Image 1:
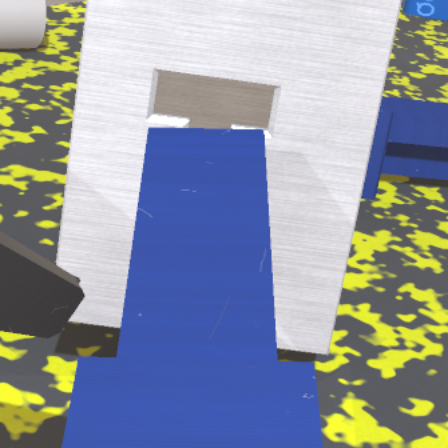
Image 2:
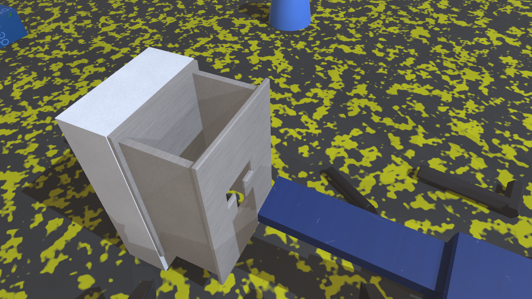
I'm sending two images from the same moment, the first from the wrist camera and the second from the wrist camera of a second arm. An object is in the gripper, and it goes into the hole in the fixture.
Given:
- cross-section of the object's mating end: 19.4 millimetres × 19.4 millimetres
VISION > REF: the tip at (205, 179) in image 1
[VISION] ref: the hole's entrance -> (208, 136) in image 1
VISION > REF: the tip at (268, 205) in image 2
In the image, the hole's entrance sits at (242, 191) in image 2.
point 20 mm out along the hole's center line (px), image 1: (207, 182)
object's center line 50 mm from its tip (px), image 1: (198, 354)
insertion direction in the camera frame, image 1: [0.00, -0.35, 0.94]
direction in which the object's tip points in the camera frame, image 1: [0.01, -0.41, 0.91]
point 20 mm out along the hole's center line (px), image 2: (285, 207)
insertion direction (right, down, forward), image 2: [-0.90, -0.29, 0.32]
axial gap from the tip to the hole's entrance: 12.4 mm
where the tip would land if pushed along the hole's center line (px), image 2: (242, 195)
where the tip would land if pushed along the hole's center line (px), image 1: (205, 151)
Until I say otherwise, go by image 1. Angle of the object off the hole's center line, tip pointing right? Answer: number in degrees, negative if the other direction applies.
1
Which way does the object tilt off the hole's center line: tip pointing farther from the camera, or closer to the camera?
closer
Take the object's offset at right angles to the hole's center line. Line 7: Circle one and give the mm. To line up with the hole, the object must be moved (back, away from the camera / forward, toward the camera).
Forward, toward the camera, 2.9 mm
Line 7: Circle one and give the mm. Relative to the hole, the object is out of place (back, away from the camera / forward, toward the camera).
Back, away from the camera, 2.9 mm
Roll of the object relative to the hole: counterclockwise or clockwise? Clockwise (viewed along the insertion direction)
counterclockwise
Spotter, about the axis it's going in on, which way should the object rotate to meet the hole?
Clockwise
